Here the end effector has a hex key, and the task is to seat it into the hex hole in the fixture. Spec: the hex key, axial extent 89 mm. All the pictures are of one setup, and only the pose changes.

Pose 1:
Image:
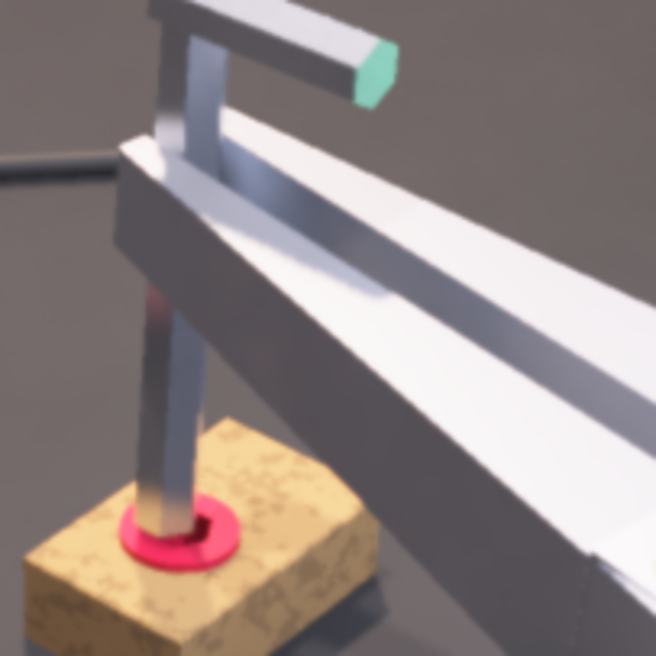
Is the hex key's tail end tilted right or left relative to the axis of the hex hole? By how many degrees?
right, 2°
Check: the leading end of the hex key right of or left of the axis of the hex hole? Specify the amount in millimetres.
left, 2.2 mm
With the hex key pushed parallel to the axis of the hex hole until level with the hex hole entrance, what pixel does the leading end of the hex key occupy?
[164, 531]

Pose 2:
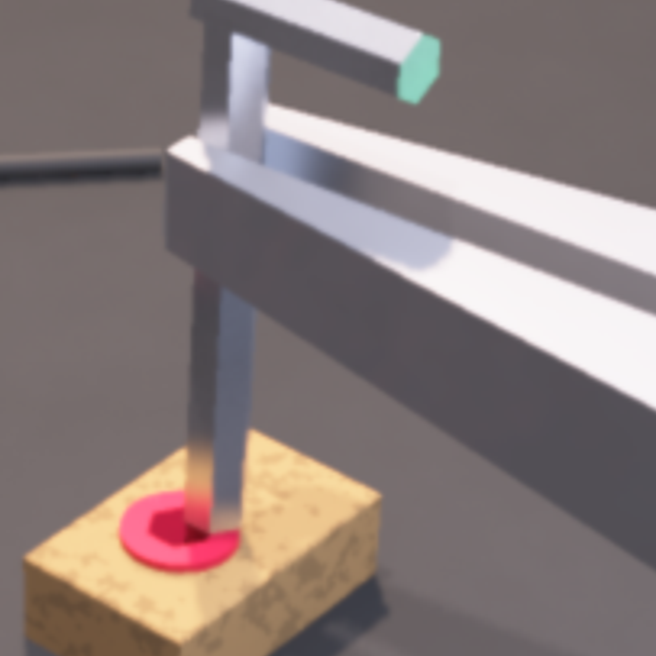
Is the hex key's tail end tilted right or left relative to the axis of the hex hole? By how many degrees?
0°
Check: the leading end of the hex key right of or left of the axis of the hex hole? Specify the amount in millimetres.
right, 5.0 mm
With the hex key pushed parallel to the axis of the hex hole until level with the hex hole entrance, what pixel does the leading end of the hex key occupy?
[214, 521]

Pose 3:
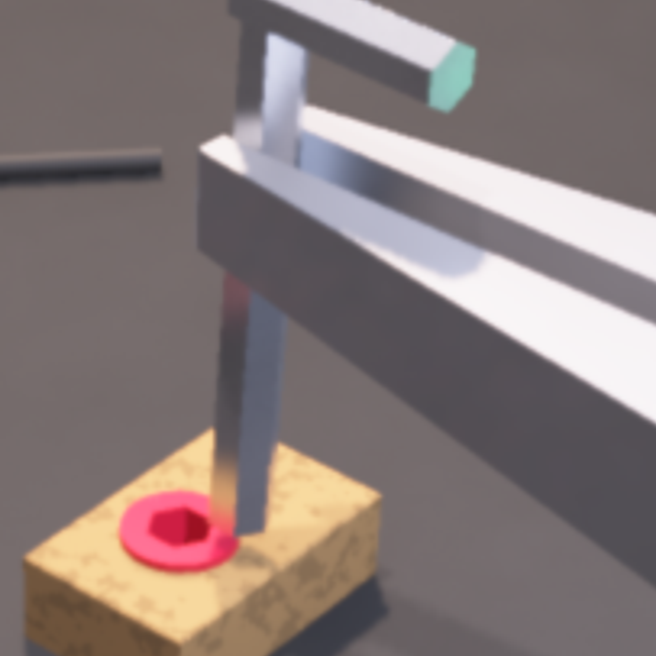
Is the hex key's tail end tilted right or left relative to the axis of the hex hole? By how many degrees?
right, 1°
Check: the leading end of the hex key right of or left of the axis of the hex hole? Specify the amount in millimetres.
right, 8.7 mm
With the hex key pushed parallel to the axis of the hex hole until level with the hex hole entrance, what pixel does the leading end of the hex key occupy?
[238, 539]

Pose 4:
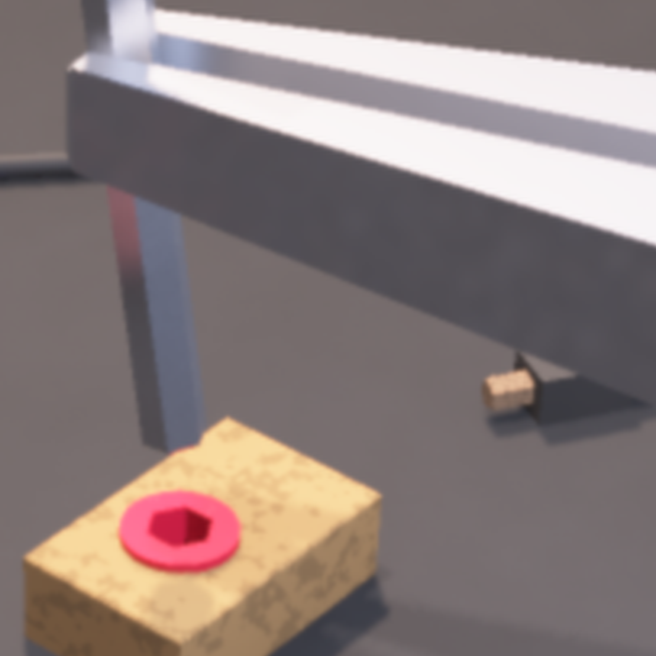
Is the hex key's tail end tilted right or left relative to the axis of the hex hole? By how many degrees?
left, 8°
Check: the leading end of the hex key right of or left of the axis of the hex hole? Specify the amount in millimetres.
left, 1.1 mm
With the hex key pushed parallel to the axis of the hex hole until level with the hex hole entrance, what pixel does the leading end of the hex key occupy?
[172, 531]
